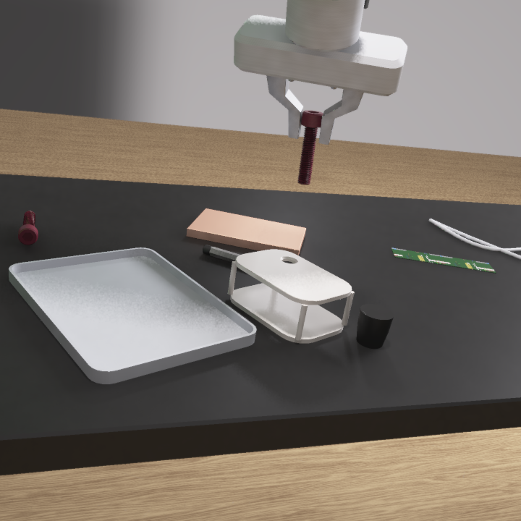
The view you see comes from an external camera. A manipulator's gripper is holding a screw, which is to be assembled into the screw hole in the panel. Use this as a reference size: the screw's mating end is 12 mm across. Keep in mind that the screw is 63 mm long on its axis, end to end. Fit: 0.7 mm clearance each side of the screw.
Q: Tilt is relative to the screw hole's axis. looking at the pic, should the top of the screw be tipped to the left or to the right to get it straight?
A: right
